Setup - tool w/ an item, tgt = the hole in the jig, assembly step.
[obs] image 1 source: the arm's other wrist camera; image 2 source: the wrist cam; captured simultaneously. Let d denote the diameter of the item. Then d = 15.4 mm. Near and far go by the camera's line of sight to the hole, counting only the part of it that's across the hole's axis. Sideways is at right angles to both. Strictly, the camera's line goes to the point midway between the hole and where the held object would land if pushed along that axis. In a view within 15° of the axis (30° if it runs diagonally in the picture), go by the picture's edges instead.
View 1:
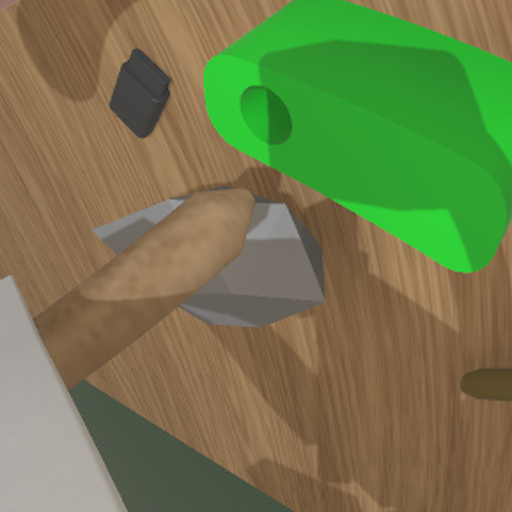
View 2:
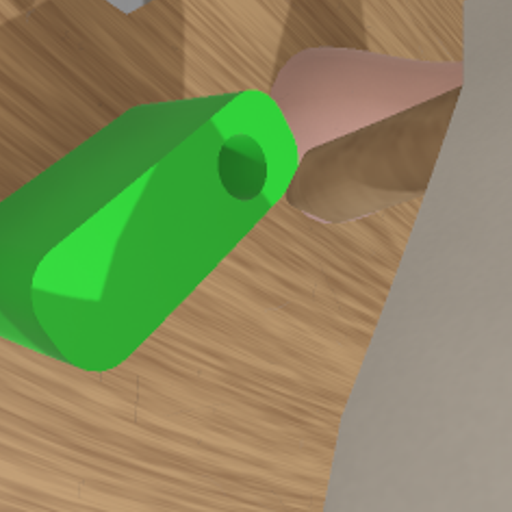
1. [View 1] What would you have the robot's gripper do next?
Tilt the item's rear end 13 deg toward the viewer, pivoting on its tip. Shift the item 10.8 mm toward the top of the picture and 7.4 mm away from the viewer. Then push it straight in.
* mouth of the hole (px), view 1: [265, 115]
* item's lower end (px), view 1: [247, 196]
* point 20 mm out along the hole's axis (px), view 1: [215, 157]
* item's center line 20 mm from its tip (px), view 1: [177, 257]
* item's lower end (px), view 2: [293, 196]
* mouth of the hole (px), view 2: [243, 167]
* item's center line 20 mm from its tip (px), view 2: [371, 169]
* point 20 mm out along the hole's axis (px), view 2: [308, 163]
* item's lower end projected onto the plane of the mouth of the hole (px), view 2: [208, 198]
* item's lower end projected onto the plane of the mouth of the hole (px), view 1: [310, 137]
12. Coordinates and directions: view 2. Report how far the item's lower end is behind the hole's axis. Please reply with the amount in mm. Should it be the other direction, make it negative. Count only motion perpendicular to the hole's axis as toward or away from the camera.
-11.1
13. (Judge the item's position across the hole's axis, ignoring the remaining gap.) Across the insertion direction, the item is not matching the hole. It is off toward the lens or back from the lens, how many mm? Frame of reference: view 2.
Toward the lens, 11.1 mm.
